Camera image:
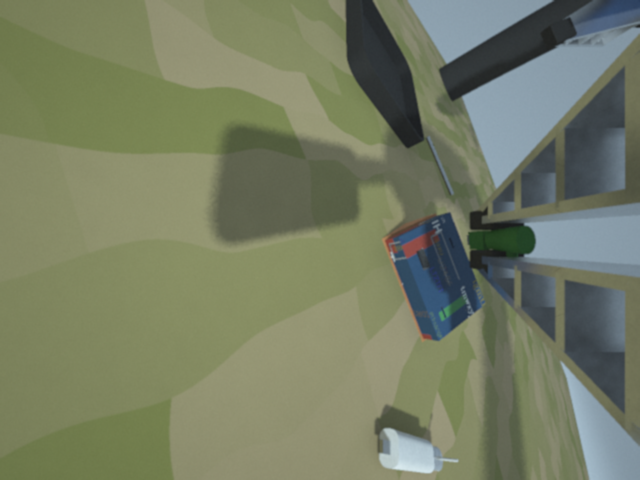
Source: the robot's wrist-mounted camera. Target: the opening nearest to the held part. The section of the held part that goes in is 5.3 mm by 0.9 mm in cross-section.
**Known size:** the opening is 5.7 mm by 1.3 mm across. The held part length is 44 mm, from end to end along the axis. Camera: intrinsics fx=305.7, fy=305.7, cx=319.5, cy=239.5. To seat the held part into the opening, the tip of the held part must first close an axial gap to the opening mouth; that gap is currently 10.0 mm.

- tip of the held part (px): [467, 240]
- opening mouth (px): [451, 243]
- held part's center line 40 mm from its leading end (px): [518, 240]
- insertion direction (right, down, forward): [-0.46, 0.16, 0.88]
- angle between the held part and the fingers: 0°
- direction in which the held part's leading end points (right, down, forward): [0.00, 0.00, 1.00]
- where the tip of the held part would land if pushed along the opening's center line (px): [451, 242]
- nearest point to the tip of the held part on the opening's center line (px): [468, 240]

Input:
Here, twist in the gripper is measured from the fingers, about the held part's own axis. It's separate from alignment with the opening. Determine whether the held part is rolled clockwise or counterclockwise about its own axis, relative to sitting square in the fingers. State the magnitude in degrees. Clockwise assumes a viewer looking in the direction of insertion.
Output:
Hard to tell from this view: somewhere between 9° clockwise and 27° counterclockwise. A closer look or another angle would help.

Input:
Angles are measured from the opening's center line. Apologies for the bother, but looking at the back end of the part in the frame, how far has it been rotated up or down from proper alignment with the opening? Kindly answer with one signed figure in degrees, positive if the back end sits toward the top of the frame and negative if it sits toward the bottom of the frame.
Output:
-5°

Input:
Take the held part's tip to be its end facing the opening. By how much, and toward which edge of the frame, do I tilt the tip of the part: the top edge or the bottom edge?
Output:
5° toward the bottom edge

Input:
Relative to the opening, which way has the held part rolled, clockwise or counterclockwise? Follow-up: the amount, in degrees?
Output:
Unclear from this view: probably between 38° clockwise and 2° clockwise. I'd look again from closer, or from another side.

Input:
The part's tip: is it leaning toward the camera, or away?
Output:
away
